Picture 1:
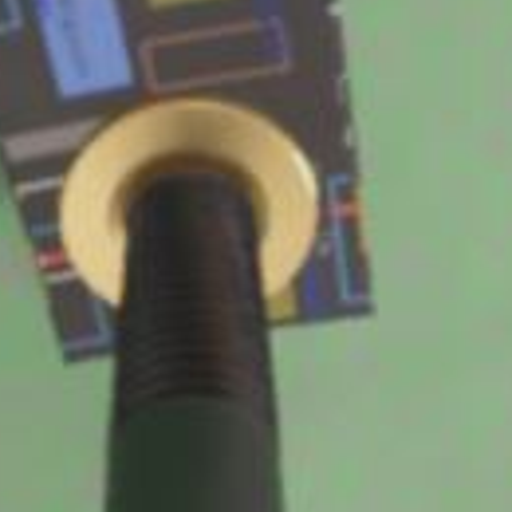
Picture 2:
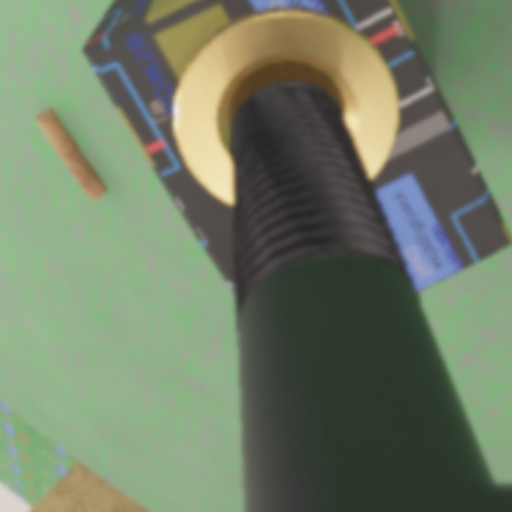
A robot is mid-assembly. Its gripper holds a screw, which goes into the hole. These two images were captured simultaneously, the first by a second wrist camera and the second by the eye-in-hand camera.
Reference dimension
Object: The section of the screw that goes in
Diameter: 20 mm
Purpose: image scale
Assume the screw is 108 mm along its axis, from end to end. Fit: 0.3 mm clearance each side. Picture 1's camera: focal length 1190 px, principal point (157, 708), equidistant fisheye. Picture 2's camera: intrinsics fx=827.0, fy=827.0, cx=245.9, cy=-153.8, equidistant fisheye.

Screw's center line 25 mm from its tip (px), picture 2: (302, 199)
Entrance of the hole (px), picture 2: (287, 120)
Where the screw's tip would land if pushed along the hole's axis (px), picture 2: (287, 125)
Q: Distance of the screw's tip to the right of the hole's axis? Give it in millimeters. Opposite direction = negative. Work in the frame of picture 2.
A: -0.1
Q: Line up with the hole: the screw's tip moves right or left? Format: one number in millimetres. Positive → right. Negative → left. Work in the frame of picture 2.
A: 0.1
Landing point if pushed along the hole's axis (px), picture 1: (190, 214)
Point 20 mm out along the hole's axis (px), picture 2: (294, 171)
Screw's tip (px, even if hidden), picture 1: (191, 224)
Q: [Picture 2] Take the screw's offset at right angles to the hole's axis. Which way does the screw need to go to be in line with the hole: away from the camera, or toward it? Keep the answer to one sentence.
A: It needs to go toward the camera.
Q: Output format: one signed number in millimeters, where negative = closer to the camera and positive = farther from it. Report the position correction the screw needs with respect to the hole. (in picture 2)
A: -0.9
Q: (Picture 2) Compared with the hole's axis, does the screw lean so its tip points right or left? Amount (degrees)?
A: Left, 2 deg
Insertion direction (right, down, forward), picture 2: [0.00, -0.06, 1.00]
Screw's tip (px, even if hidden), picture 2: (288, 133)
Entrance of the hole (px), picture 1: (188, 219)
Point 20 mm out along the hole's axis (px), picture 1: (194, 286)
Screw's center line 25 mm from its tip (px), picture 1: (192, 315)
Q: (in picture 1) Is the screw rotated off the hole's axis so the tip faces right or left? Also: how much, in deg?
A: Right, 2 deg
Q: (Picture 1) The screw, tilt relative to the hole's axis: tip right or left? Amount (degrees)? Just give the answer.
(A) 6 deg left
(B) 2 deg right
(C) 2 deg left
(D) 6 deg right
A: B
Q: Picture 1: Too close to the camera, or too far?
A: Too close.
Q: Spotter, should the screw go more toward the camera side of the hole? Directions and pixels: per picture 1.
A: No
